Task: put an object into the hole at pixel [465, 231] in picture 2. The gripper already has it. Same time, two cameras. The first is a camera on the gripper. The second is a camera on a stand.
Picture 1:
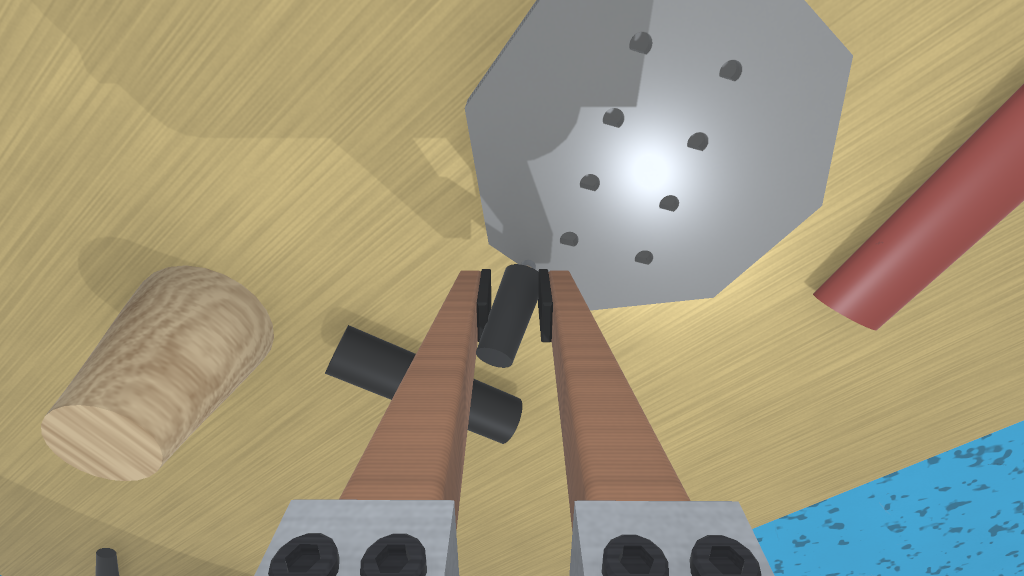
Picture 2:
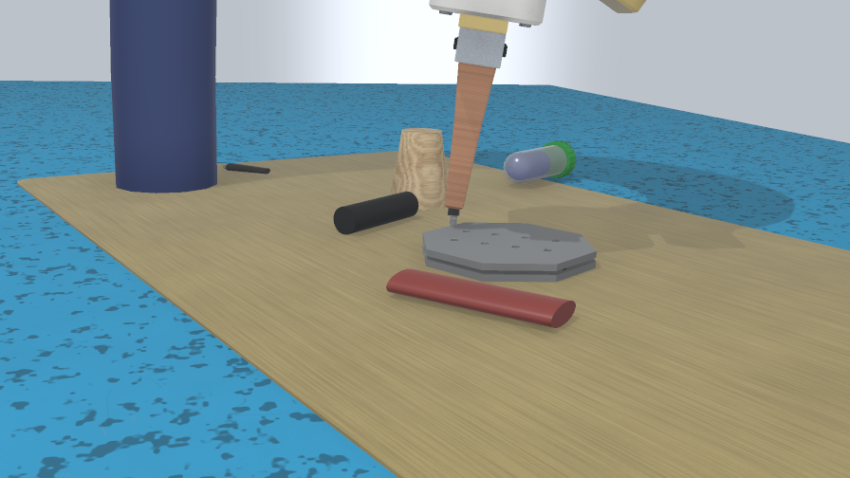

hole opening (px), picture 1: (569, 240)
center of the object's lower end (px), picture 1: (528, 266)
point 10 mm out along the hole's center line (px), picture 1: (572, 259)
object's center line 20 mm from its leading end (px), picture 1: (513, 305)
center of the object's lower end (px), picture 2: (452, 225)
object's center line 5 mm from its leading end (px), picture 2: (453, 215)
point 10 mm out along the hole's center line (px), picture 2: (466, 212)
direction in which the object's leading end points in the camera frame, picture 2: [-0.09, 0.99, 0.05]
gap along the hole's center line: 0.5 mm
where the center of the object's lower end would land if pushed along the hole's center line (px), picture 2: (452, 226)
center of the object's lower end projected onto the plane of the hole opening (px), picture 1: (528, 265)
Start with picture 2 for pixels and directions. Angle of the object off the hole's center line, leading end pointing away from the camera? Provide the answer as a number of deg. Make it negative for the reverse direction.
-11.1
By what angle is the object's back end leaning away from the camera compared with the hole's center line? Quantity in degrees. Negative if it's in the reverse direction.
11.1
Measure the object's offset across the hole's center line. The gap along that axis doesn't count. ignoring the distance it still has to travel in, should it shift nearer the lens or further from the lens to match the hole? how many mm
nearer the lens, 10.5 mm
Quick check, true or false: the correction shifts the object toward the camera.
True
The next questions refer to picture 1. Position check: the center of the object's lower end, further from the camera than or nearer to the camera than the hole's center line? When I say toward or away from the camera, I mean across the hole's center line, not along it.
further
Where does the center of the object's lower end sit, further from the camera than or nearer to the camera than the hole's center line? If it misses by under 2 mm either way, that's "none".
further
